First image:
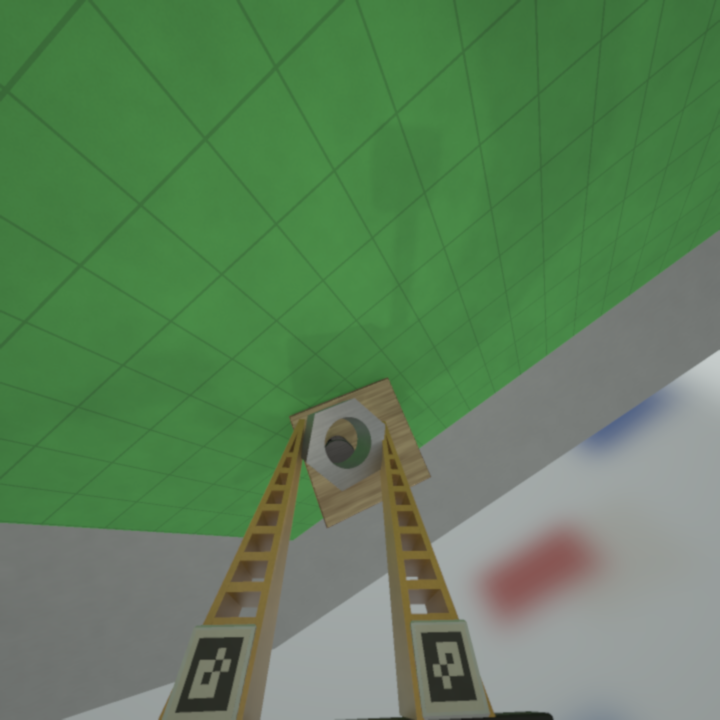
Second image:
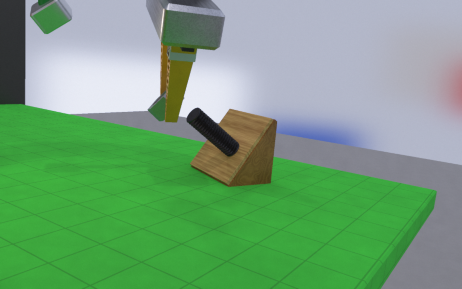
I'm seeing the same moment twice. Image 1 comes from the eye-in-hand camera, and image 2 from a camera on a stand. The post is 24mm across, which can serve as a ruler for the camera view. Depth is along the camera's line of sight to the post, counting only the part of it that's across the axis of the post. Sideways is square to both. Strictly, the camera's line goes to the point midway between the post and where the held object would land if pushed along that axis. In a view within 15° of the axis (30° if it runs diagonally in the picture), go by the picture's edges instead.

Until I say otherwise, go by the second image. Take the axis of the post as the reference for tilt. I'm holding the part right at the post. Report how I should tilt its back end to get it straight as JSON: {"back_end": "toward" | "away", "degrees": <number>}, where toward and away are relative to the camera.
{"back_end": "toward", "degrees": 16}
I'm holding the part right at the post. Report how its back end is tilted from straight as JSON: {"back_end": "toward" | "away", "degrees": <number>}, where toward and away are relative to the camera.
{"back_end": "away", "degrees": 16}
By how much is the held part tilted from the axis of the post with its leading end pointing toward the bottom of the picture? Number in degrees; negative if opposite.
+4
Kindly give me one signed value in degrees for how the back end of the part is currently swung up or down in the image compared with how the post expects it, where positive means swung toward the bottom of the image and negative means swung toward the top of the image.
-4°
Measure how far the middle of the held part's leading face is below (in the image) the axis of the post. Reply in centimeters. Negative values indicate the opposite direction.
+1.22
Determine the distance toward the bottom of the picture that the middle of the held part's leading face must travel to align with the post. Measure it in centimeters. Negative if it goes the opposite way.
-1.22
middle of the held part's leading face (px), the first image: [337, 440]
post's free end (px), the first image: [338, 457]
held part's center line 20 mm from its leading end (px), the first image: [348, 442]
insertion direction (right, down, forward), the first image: [-0.10, 0.26, 0.96]
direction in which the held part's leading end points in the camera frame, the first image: [-0.37, 0.23, 0.90]
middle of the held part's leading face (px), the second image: [172, 109]
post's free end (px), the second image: [192, 114]
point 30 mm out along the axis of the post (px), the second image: [175, 99]
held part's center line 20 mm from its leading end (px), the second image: [159, 98]
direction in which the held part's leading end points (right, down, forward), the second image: [0.68, 0.68, 0.28]
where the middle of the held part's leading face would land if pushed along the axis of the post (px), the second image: [185, 121]
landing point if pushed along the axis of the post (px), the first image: [336, 438]
